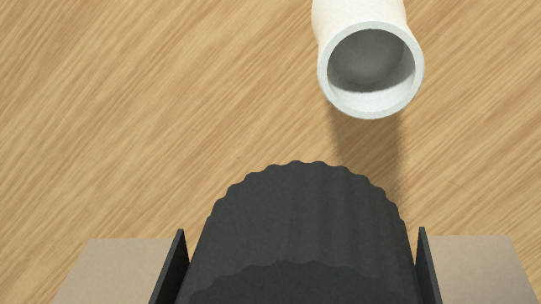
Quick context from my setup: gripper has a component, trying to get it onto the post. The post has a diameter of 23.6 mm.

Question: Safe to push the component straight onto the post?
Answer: Not yet. Shift the component 13.6 mm to the right and 13.8 mm toward the viewer. Then slide it straight on.
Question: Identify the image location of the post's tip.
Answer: (371,71)
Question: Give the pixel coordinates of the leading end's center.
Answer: (305,249)
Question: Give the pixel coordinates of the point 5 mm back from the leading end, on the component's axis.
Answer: (304,273)
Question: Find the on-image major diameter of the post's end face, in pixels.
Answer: 104 px
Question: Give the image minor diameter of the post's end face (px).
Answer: 97 px
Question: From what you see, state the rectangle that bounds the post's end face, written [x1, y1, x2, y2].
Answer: [319, 21, 422, 118]
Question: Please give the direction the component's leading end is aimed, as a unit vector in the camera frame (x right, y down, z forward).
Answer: [-0.03, -0.35, 0.94]
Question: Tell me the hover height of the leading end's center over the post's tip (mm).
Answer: 38.9 mm
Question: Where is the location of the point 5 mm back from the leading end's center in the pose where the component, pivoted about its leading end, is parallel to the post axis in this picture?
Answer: (304,273)
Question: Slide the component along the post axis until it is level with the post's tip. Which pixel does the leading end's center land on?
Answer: (313,132)
